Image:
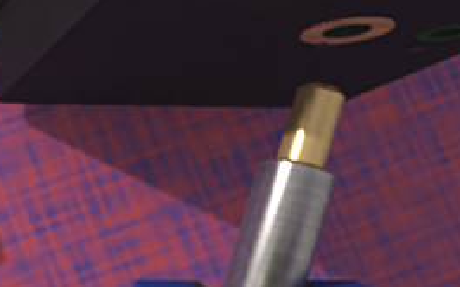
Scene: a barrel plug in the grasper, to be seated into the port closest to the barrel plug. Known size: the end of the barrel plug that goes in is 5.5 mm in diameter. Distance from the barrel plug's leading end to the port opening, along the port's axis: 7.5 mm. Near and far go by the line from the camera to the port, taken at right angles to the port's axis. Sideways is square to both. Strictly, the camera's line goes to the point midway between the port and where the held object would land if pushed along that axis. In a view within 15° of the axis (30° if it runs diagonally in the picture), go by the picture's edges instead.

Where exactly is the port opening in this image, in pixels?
[346, 30]
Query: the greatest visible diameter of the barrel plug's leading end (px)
34
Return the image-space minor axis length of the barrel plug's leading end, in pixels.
7
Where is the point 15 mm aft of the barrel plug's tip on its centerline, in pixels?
[289, 200]
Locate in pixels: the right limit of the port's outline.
[372, 27]
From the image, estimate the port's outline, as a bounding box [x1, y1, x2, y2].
[321, 23, 372, 38]
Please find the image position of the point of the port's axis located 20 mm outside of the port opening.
[361, 184]
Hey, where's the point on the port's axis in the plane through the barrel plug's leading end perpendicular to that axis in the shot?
[352, 87]
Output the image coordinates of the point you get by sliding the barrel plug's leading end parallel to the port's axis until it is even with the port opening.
[317, 30]
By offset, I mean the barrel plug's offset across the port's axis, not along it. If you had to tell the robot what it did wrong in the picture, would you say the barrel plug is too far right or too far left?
I'd say it's too far left.
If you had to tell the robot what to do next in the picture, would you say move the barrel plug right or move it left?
I'd say move it right.
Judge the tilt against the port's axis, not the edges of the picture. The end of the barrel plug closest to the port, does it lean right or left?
It leans right.
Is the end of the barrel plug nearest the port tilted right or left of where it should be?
right
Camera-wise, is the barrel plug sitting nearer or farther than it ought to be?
nearer
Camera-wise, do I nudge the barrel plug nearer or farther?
farther
